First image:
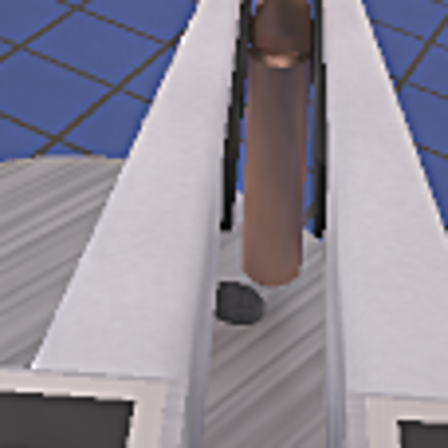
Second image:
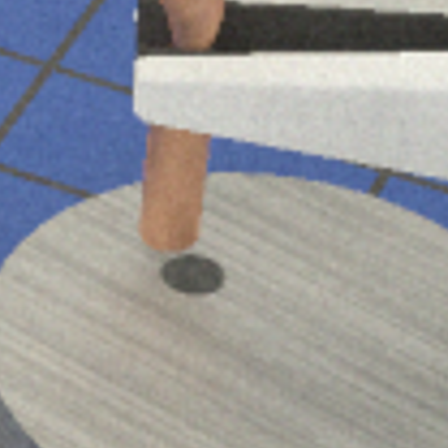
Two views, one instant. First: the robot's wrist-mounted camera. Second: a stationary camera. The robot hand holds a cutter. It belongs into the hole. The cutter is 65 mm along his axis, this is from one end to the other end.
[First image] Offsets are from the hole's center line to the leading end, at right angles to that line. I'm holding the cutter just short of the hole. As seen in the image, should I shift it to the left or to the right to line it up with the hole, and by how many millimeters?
To the left, 3 mm
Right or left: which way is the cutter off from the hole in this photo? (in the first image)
It's off to the right.
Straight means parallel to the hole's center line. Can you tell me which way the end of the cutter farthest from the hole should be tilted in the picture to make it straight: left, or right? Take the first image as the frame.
Right
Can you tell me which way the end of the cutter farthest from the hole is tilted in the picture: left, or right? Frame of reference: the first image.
Left
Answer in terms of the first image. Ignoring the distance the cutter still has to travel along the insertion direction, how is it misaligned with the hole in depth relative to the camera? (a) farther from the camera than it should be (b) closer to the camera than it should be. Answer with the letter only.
a
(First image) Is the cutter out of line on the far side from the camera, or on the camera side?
On the far side from the camera, 4 mm.
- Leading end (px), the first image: (271, 271)
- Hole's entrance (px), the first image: (234, 302)
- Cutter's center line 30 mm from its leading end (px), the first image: (280, 38)
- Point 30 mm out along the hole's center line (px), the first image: (284, 76)
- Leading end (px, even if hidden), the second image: (168, 234)
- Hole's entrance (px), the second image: (193, 275)
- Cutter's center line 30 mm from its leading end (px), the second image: (187, 55)
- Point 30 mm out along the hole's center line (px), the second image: (220, 70)
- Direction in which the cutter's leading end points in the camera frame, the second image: [0.01, 0.71, 0.71]
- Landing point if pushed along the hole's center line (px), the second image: (166, 252)
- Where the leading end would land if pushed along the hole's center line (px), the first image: (266, 291)
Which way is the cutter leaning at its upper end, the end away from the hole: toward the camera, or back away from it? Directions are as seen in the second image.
Toward the camera
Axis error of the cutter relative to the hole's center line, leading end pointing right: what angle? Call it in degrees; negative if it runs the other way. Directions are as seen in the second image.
+1
